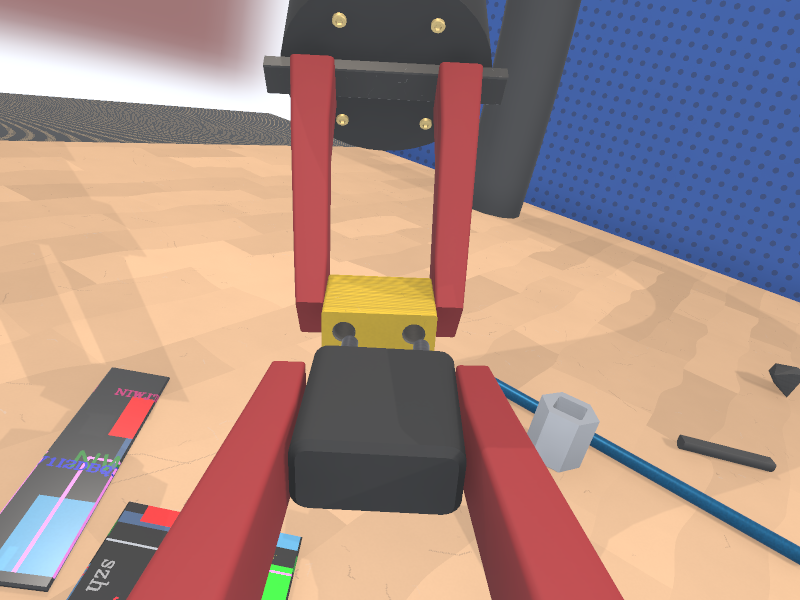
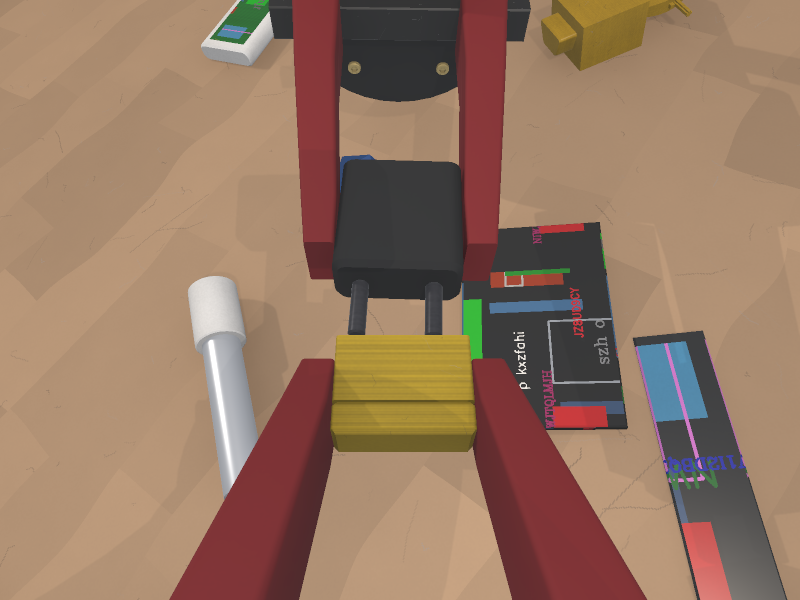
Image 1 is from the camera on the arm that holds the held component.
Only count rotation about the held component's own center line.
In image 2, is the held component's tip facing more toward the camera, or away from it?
Toward
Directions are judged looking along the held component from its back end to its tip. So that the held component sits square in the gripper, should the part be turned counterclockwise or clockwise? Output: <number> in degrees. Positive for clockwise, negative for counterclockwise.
-1
